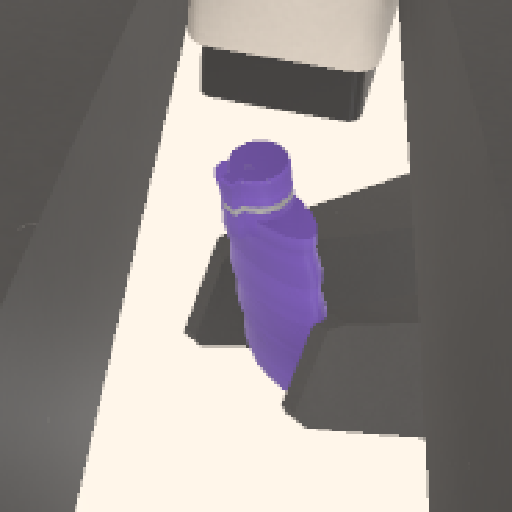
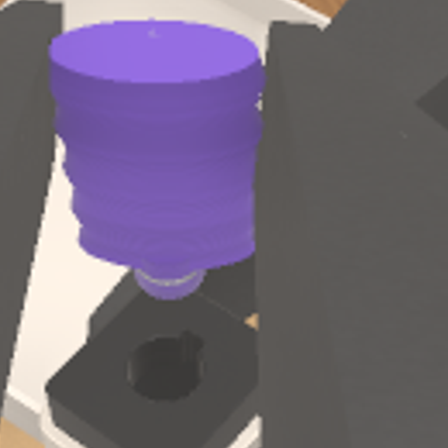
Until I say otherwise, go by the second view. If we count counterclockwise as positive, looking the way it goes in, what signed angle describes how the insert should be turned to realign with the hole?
-36°

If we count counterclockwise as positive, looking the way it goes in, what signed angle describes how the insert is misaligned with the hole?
36°

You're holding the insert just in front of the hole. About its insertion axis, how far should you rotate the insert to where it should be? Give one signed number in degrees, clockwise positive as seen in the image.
+36°

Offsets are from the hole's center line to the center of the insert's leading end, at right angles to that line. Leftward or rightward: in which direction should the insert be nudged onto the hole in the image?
Leftward

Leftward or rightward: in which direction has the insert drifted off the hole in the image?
Rightward

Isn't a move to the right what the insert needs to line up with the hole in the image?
No

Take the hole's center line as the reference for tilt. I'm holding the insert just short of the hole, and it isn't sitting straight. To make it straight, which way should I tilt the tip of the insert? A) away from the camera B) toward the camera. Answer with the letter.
B

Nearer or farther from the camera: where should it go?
nearer
